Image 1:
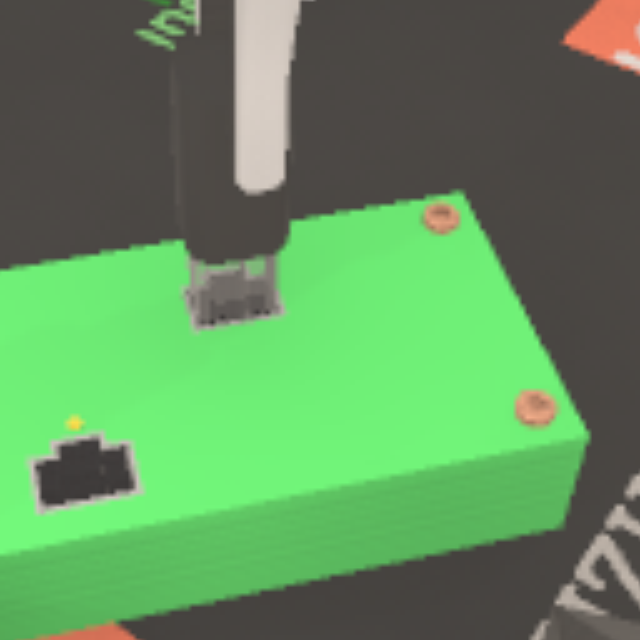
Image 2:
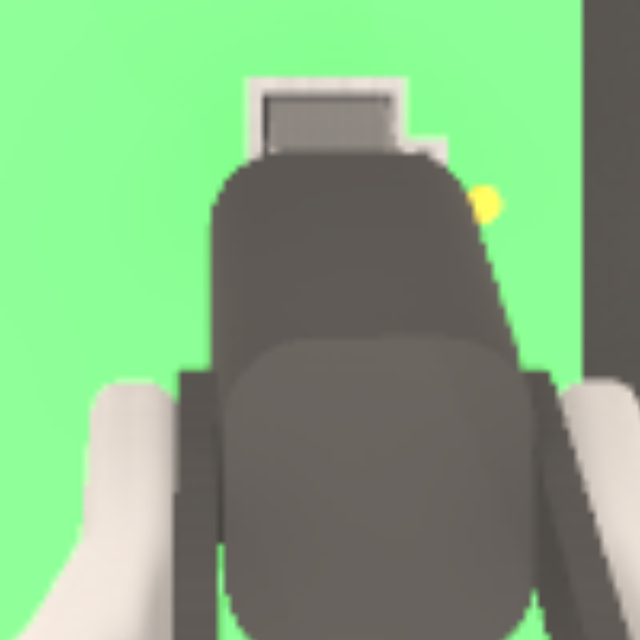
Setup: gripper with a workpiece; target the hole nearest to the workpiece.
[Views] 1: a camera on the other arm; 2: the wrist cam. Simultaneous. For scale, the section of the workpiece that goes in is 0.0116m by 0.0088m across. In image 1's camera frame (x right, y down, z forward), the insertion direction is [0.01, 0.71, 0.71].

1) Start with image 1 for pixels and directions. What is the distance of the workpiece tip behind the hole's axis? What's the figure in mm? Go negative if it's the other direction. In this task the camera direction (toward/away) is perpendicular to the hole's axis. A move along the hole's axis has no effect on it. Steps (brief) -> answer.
Image 1: tip at (232, 300), hole at (233, 301)
Image 2: tip at (326, 202), hole at (326, 203)
Let g be the gap along the axis, d the offset away from image 1's camera, and s the offset to the right in image 1
s ≈ -0.1 mm
In image 1 it looks 0.1 mm out along the axis: 0.67 g + 0.74 d = 0.1
In image 2 it looks 0.0 mm across the axis (right is positive): 0.92 d - 0.39 s = 0.0
Solving: g = 0.2 mm, d = 0.0 mm
Answer: 0.0
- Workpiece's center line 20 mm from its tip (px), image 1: (231, 202)
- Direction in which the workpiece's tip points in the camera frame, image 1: [0.01, 0.71, 0.71]
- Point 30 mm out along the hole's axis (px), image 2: (359, 393)
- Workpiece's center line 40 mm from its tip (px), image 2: (373, 470)
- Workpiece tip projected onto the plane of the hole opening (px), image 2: (326, 202)
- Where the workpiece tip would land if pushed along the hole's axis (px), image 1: (232, 301)

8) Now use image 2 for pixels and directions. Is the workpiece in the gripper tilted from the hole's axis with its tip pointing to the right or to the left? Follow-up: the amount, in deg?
0°
